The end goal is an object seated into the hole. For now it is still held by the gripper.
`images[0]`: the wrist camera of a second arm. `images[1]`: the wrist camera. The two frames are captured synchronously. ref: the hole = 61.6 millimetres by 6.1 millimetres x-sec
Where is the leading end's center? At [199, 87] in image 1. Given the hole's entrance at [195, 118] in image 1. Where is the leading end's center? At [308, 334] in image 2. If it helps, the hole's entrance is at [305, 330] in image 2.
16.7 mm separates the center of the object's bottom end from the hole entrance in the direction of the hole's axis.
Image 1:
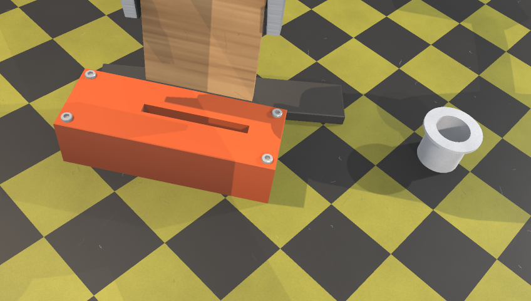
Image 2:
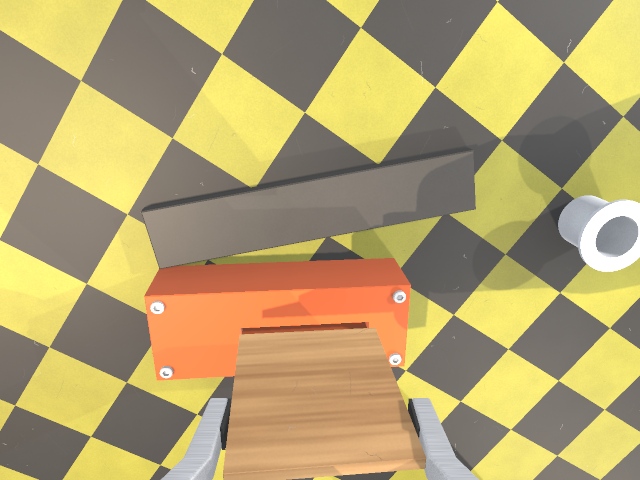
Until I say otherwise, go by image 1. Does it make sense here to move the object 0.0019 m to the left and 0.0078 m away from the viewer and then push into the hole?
Not yet. That move goes the wrong way. Move the object 0.0019 m to the left and 0.0078 m toward the viewer. Then slide it straight in.
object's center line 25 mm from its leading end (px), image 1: [201, 53]
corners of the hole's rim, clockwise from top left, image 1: [144, 103], [249, 125], [247, 133], [140, 111]
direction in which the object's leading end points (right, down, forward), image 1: [-0.12, 0.62, 0.77]
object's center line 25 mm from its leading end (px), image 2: [313, 369]
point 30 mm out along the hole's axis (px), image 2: [310, 368]
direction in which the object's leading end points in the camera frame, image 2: [-0.10, -0.35, 0.93]
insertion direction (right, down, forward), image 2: [-0.10, -0.35, 0.93]
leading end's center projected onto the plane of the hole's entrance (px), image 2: [305, 315]
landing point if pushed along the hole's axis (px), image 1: [199, 108]
